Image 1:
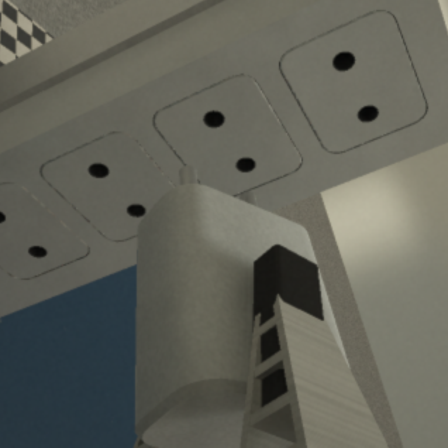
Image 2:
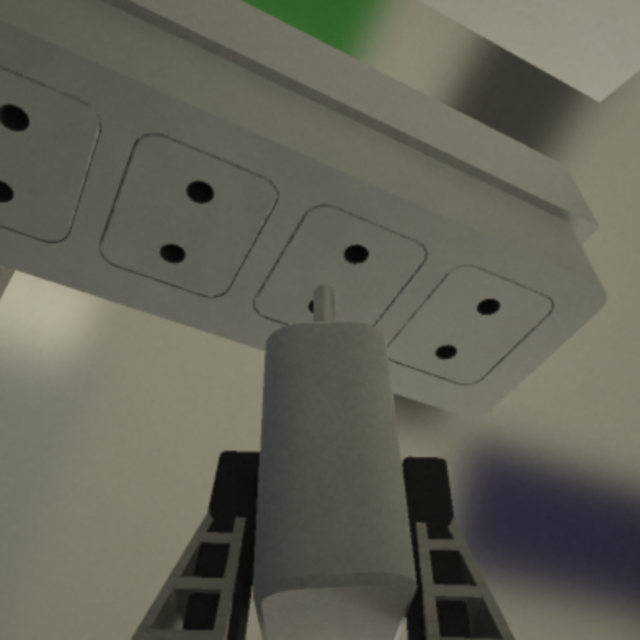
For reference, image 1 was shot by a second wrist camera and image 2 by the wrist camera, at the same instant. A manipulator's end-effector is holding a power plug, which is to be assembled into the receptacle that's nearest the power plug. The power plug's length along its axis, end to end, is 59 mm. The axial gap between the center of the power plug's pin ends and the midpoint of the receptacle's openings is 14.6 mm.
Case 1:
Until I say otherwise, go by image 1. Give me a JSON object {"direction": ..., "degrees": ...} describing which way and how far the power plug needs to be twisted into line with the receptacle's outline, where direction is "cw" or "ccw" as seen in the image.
{"direction": "cw", "degrees": 26}
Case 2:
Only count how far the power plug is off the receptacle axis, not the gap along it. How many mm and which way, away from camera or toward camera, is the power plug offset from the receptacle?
1.2 mm away from the camera.
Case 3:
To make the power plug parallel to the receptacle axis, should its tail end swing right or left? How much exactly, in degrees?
6° left
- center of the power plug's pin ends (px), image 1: (218, 183)
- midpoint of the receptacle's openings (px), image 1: (230, 142)
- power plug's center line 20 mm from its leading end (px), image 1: (228, 246)
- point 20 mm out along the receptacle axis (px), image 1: (232, 194)
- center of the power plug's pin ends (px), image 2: (323, 319)
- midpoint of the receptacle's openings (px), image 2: (337, 281)
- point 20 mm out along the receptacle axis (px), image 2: (337, 344)
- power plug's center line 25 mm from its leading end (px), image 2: (326, 422)
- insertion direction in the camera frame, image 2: [-0.02, -0.63, 0.78]
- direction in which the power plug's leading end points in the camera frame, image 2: [-0.05, -0.70, 0.71]
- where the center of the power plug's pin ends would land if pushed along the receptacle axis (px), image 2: (324, 274)
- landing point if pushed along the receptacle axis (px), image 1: (217, 146)
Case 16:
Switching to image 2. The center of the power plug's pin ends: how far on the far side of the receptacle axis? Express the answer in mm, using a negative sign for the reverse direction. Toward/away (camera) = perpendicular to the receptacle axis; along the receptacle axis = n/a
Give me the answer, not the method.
-2.2
